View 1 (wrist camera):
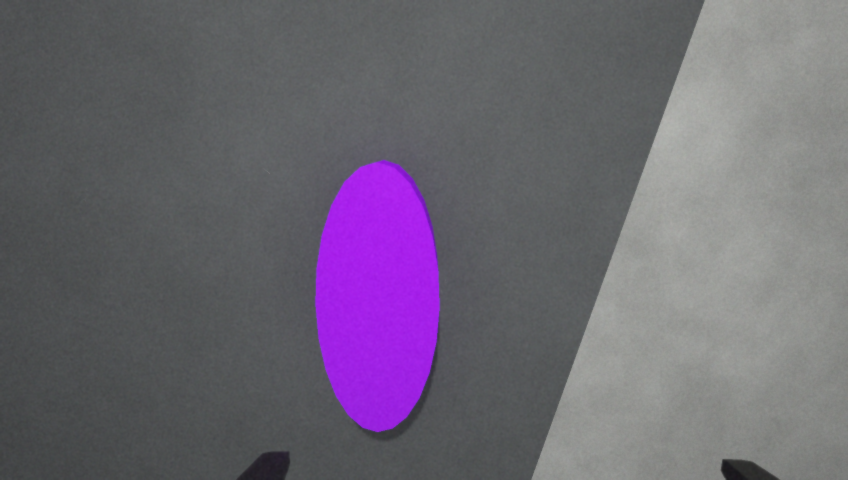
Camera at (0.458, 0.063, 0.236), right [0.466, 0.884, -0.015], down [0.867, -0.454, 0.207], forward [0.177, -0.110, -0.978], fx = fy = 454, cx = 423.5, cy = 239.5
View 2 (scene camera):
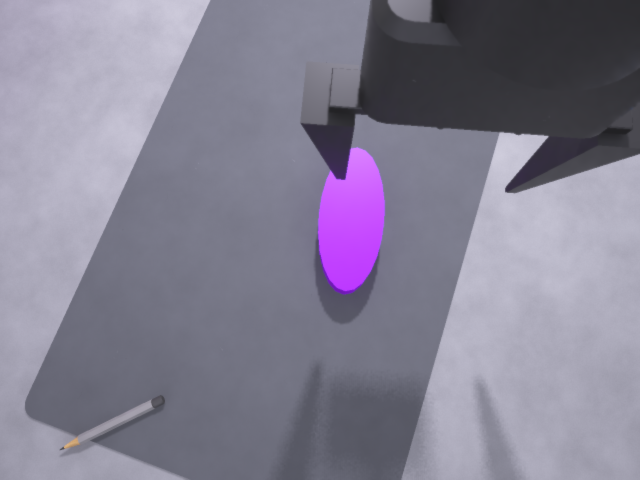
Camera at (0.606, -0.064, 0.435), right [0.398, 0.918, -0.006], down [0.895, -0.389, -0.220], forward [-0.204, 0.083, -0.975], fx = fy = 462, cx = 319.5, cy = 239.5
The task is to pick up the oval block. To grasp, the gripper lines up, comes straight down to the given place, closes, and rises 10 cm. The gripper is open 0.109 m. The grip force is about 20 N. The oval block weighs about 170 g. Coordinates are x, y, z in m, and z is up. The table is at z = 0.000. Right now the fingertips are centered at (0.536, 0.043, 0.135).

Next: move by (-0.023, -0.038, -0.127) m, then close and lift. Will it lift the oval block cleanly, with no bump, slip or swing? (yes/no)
yes
